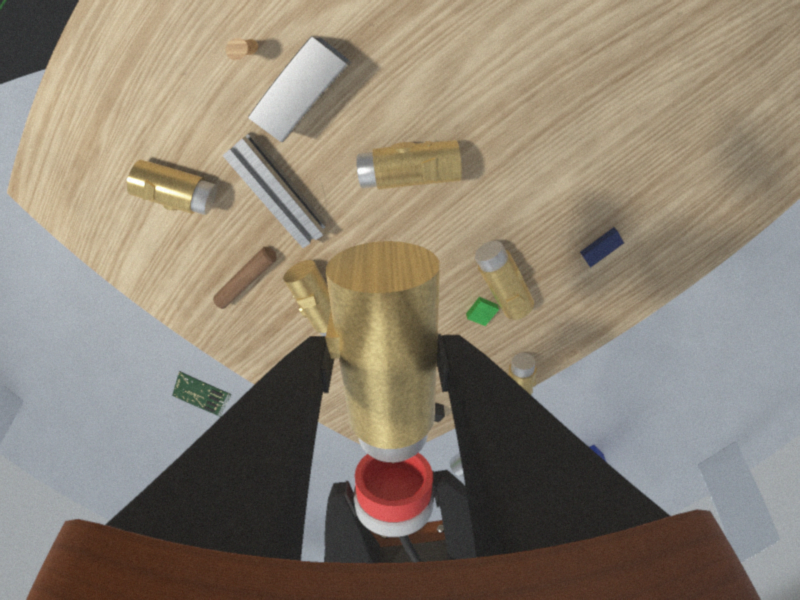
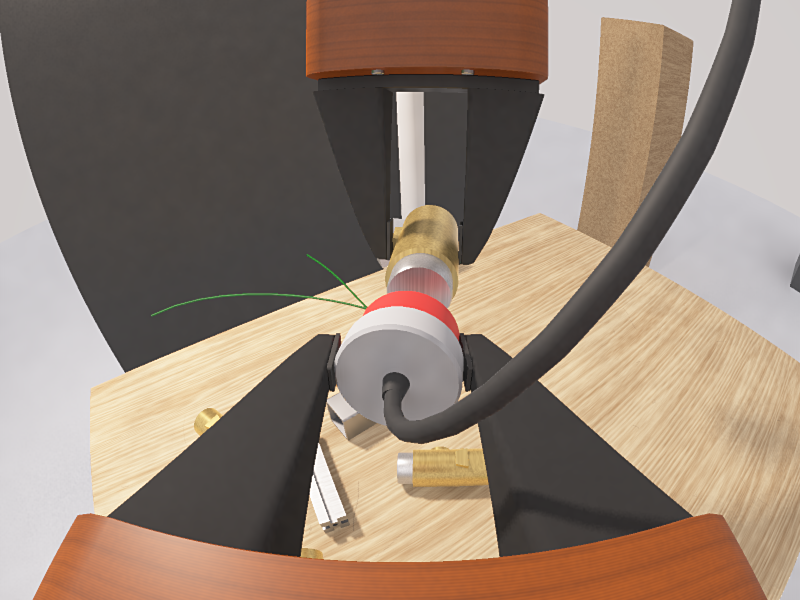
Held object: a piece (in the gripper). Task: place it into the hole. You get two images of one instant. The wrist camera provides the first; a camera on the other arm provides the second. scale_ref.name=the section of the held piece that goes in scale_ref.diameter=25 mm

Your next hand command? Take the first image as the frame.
Swing the piece's back end 4.2 deg away from the camera, pivoting on its leading end. Move the piece 2.0 mm away from the camera. Then push it straight in.

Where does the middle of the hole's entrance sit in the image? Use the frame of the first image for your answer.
(393, 474)

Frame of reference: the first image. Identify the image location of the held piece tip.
(393, 435)

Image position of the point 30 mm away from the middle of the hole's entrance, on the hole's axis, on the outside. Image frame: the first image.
(392, 424)

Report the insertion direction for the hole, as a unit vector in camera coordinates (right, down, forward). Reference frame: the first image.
[0.00, 0.89, 0.46]

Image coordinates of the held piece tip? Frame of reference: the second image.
(418, 296)

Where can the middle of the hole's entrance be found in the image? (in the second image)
(408, 337)

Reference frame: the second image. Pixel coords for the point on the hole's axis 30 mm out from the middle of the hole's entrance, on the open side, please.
(419, 296)

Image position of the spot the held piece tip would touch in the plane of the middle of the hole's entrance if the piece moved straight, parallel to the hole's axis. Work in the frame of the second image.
(409, 331)

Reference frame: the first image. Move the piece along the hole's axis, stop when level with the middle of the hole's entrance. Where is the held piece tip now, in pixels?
(393, 478)
